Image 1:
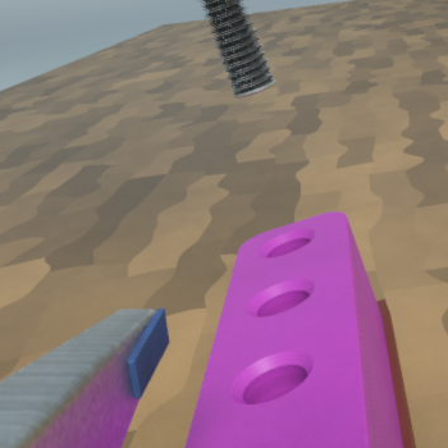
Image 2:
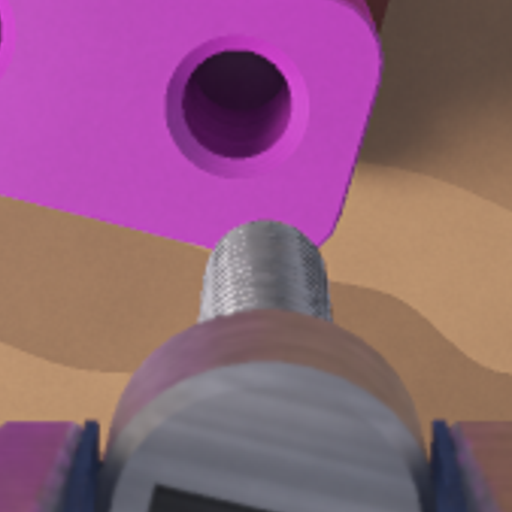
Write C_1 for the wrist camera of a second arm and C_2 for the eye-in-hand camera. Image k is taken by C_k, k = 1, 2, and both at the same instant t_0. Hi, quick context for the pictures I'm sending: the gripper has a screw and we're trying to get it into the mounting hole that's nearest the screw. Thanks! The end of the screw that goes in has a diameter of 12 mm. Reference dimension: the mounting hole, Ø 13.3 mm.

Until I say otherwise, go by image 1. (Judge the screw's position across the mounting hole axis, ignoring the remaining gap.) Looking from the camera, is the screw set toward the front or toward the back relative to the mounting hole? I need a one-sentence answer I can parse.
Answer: It is set toward the back.
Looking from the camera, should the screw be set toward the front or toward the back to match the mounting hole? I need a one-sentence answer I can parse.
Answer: It should be set toward the front.
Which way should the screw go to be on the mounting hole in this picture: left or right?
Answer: left
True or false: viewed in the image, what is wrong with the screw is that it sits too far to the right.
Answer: True
